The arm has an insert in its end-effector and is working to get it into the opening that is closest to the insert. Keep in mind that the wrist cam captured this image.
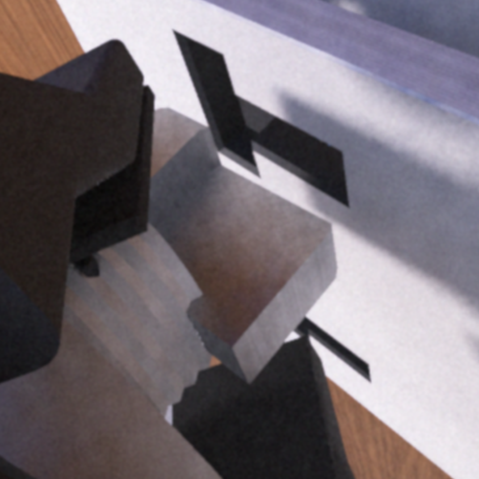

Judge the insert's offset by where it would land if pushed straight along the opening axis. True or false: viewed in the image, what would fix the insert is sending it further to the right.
False
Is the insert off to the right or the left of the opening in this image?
The right
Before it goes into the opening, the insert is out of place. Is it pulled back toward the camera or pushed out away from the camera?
Pulled back
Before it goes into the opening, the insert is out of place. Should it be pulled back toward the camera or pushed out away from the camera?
Pushed out
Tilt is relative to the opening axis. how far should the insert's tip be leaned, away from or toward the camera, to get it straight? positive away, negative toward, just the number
-4°
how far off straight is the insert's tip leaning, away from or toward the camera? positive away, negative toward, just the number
+4°
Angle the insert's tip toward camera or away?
toward
